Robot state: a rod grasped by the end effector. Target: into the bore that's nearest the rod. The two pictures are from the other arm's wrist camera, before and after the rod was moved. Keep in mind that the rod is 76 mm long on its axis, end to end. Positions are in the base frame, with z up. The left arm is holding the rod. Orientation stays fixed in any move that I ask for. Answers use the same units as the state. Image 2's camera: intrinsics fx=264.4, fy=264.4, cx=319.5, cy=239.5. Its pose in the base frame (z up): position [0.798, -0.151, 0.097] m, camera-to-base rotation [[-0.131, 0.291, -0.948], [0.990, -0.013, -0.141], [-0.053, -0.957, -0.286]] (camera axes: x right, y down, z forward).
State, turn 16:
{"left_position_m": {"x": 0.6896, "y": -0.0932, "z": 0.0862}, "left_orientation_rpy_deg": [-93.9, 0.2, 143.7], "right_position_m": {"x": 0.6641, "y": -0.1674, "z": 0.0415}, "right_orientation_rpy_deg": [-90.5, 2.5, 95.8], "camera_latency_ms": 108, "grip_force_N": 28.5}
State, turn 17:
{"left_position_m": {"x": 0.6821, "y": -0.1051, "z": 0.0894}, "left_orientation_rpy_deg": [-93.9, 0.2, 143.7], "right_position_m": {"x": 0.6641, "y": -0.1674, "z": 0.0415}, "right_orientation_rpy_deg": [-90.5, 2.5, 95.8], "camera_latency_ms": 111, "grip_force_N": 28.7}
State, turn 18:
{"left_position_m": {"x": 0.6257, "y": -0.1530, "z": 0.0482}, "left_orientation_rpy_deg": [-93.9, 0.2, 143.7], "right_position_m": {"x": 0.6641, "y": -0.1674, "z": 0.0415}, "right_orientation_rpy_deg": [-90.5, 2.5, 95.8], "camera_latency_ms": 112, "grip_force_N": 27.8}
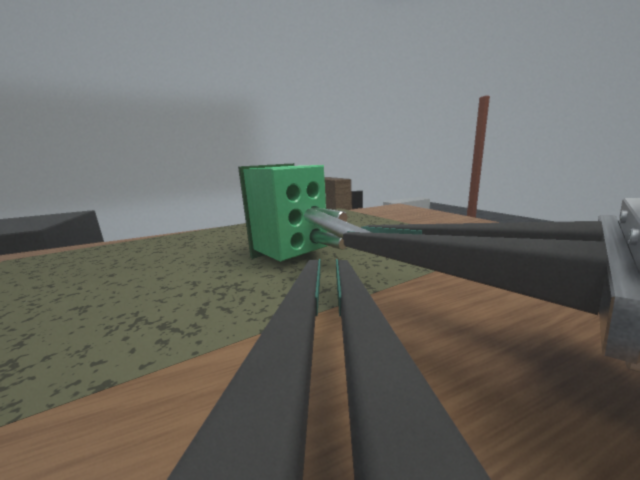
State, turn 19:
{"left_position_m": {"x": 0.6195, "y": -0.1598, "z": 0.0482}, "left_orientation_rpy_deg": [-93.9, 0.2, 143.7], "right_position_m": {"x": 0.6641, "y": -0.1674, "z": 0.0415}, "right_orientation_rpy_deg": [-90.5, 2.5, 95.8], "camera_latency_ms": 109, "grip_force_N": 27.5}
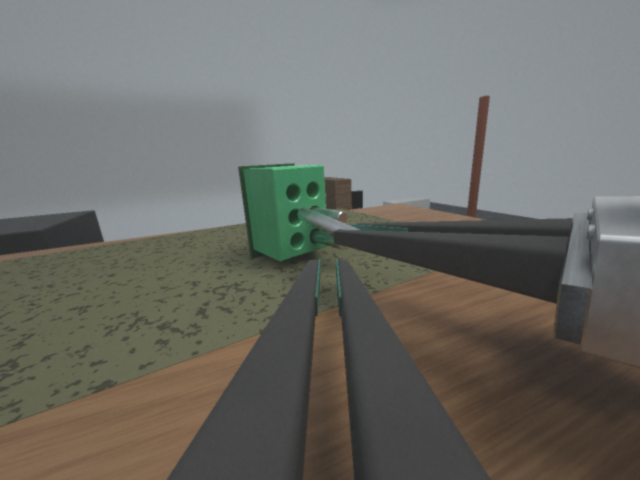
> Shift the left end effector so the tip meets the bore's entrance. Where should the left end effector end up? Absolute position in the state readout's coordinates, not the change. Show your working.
Now at {"x": 0.6195, "y": -0.1598, "z": 0.0482}
Move by {"x": -0.0078, "y": -0.0090, "z": -0.0049}
x: 0.6195 - 0.0078 = 0.6117
y: -0.1598 - 0.0090 = -0.1688
z: 0.0482 - 0.0049 = 0.0433
Answer: {"x": 0.6117, "y": -0.1688, "z": 0.0433}

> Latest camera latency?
109 ms

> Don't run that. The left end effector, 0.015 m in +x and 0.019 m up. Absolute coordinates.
{"x": 0.6345, "y": -0.1598, "z": 0.0672}
